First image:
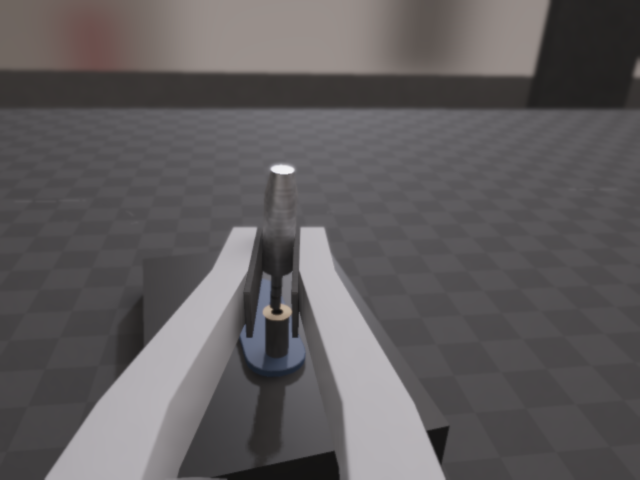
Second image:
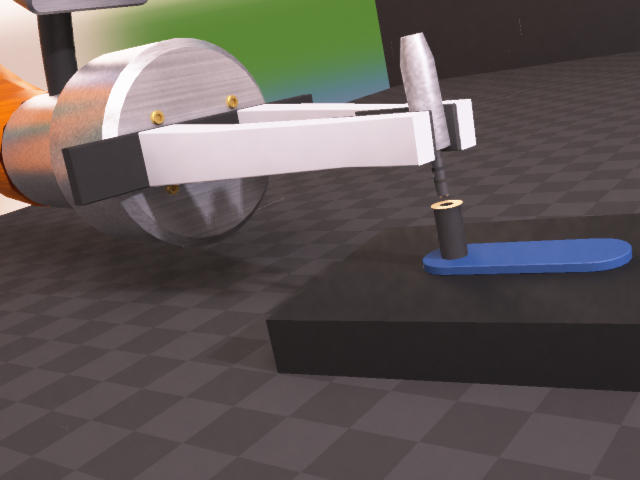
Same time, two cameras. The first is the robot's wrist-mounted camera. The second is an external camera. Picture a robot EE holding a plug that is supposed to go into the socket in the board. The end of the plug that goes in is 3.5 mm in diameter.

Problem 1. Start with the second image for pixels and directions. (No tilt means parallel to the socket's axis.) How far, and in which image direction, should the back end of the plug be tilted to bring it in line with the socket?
2° to the right
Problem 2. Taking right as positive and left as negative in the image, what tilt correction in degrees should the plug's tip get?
-2°
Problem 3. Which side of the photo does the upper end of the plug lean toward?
The left.
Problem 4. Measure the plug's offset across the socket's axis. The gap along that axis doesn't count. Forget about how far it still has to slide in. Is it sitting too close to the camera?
No
